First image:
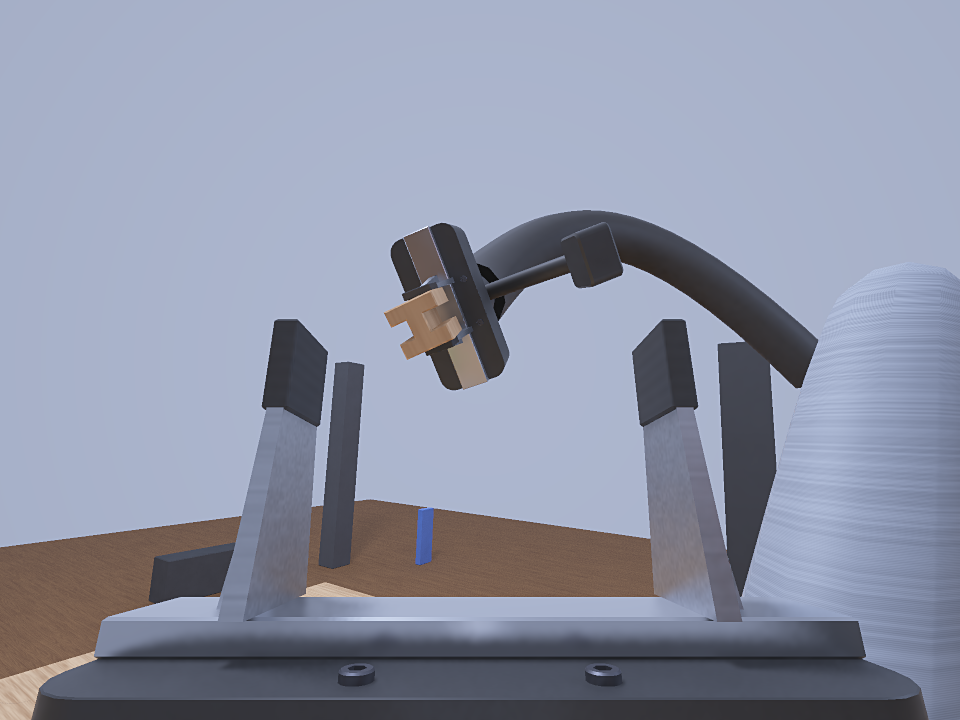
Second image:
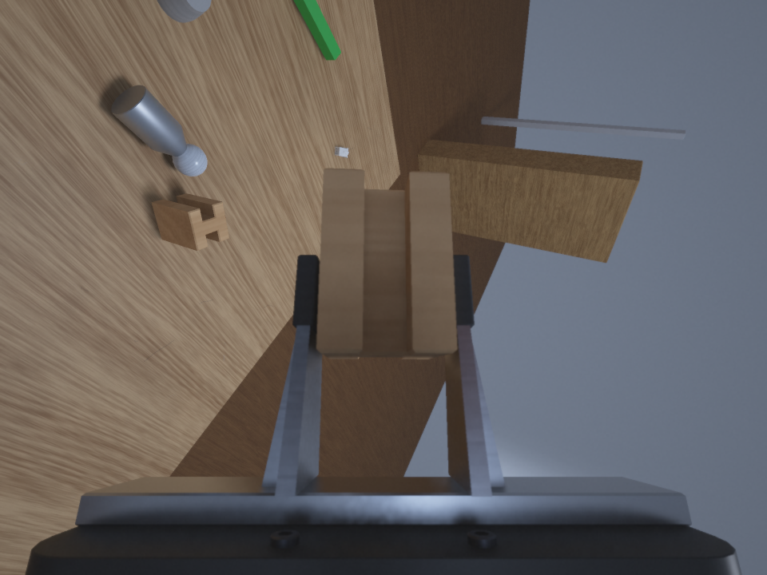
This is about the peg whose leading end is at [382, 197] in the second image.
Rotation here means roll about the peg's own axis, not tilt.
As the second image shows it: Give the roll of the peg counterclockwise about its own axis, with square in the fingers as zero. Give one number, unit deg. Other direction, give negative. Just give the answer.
-4

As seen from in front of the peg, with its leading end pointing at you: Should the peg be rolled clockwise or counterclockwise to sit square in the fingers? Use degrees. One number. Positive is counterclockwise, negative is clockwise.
-4
